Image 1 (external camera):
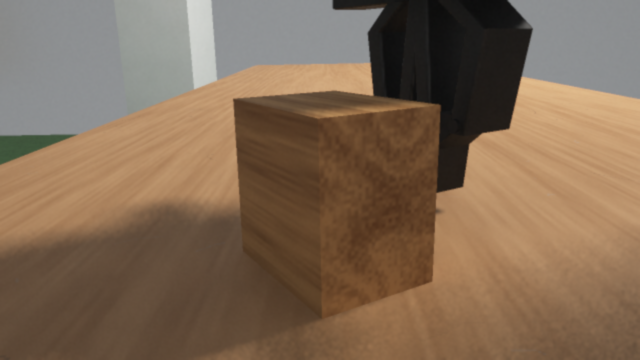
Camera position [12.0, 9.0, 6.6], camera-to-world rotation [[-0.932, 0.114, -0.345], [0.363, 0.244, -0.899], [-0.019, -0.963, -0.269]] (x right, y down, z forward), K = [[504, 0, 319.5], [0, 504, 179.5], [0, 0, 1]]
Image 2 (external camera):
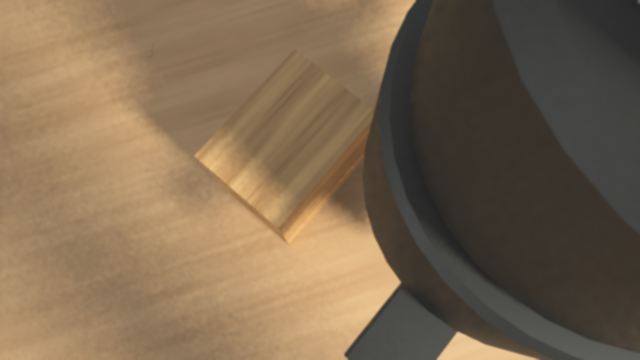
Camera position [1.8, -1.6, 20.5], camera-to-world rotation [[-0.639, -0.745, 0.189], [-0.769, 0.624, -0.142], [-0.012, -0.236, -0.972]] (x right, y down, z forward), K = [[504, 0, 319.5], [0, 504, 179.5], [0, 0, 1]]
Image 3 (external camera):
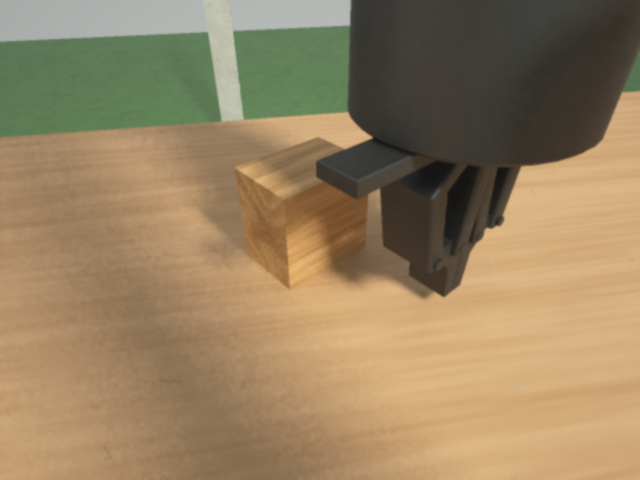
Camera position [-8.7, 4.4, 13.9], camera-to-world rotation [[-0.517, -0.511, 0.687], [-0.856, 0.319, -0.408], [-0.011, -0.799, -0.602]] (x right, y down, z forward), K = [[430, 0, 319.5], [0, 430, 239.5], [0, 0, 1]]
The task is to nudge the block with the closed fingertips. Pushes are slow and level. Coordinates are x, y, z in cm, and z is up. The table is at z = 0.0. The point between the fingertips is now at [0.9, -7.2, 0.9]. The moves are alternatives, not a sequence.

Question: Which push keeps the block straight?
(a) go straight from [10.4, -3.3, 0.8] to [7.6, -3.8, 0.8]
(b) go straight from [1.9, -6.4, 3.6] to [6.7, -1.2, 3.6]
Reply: (a)

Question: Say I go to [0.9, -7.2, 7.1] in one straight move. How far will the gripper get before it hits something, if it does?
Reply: All the way

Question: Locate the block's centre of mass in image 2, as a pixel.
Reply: [291, 156]
